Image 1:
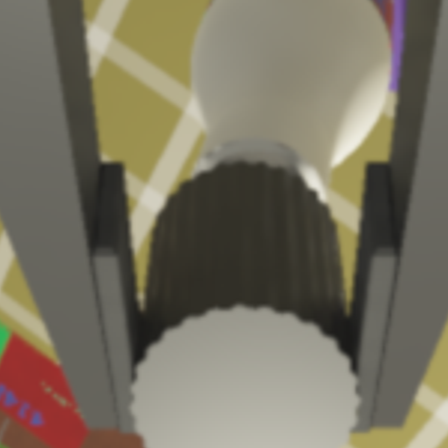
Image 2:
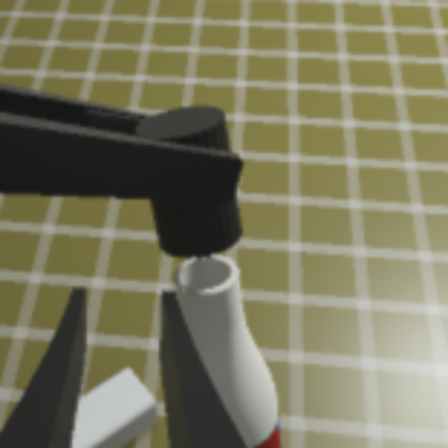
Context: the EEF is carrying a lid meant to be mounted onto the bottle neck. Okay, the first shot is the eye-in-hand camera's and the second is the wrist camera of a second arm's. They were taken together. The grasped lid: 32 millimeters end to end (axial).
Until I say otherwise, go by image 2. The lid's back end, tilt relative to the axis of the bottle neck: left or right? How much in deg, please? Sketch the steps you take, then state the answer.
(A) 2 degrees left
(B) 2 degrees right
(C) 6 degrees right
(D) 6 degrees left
Leading end at (200, 237)
30 mm back along its center line: (180, 127)
If it were straight, that would be at (185, 132)
The difference has a component of 3.4 px left
At about 4.26 px/mm, that's 3.4 / 4.26 = 0.8 mm
Its back end leans asin(0.8 / 30) = 2° that way, so its leading end points right
Final answer: A
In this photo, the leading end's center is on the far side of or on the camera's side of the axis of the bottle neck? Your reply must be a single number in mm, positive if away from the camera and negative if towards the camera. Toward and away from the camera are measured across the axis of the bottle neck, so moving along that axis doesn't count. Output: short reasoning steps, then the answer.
Image 2: leading end at (200, 237), bottle neck at (205, 273)
Image 1: leading end at (244, 245), bottle neck at (255, 202)
Let g be the gap along the axis, d the offset away from image 2's camera, and s the offset to the right in image 2
s ≈ 0.0 mm
In image 2 it looks 9.1 mm out along the axis: 0.8 g + 0.6 d = 9.1
In image 1 it looks 0.0 mm across the axis (right is positive): 1.0 d - 0.09 s = 0.0
Solving: g = 11.4 mm, d = 0.0 mm
Final answer: 0.0
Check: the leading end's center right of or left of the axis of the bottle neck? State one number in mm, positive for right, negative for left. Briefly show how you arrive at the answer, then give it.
Leading end at (200, 237), bottle neck at (205, 273)
Gap along the axis ≈ 11.4 mm
Pushed straight on, it lands at (205, 273)
Its miss has a component of 0.1 px right
Scale that way ≈ 3.78 px/mm
Offset = 0.1 / 3.78 = 0.0 mm
Final answer: 0.0
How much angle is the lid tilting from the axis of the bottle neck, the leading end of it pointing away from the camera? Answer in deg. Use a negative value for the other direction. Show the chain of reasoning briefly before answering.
If it were straight, the lid would be seen about 56° from end-on
It's seen about 62° from end-on
Its back end leans 62 - 56 = 6° away from the camera, so its leading end points towards the camera
Final answer: -6
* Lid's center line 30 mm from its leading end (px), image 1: (244, 395)
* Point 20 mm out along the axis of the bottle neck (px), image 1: (235, 282)
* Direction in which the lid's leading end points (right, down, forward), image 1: [0.00, -0.54, 0.84]
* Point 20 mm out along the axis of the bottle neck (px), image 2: (196, 209)
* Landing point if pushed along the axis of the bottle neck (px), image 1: (255, 202)
